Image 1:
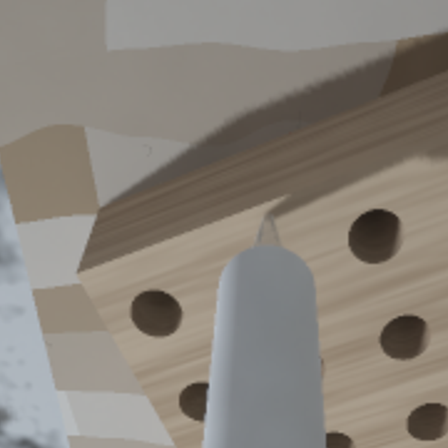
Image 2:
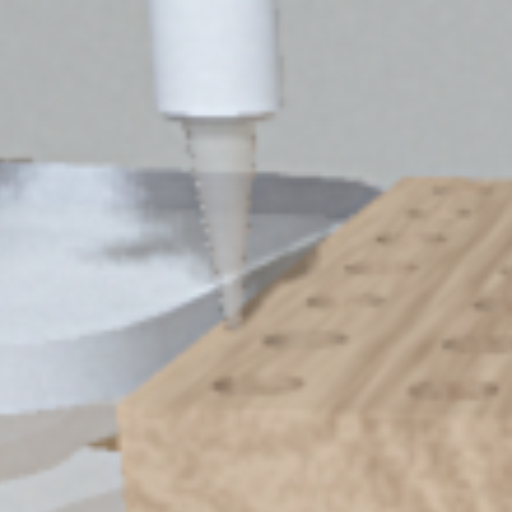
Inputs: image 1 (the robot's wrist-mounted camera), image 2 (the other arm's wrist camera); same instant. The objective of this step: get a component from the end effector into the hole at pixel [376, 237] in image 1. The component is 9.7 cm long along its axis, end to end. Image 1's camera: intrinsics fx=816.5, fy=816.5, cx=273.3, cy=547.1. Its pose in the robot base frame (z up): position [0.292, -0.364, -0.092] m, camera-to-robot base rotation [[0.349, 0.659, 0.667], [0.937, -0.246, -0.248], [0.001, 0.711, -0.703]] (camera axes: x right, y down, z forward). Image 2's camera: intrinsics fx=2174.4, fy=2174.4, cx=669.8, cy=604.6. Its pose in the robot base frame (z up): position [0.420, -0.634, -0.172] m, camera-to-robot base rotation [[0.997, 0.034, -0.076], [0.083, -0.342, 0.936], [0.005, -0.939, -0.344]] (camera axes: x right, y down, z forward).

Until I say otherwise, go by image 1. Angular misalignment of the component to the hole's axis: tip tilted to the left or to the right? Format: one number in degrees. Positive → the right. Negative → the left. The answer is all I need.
+0.2
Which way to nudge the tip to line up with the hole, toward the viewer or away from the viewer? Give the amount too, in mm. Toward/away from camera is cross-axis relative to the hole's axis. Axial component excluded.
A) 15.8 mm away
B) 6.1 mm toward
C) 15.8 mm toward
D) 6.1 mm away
D
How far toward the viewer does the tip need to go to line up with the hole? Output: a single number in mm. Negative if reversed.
-6.1
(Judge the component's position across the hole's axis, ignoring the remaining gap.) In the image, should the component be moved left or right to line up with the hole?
Right
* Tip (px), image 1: (268, 217)
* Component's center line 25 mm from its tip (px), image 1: (267, 289)
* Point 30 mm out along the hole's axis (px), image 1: (394, 327)
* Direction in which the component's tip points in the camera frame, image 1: [0.00, -0.72, 0.70]
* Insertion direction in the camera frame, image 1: [0.00, -0.71, 0.70]
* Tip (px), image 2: (233, 327)
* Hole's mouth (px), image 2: (345, 301)
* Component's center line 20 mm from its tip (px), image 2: (222, 157)
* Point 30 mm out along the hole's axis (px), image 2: (334, 56)
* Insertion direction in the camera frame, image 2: [-0.01, 0.94, 0.34]
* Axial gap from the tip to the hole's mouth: 0.2 mm
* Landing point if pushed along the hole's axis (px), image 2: (233, 328)
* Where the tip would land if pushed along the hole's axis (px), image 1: (268, 216)
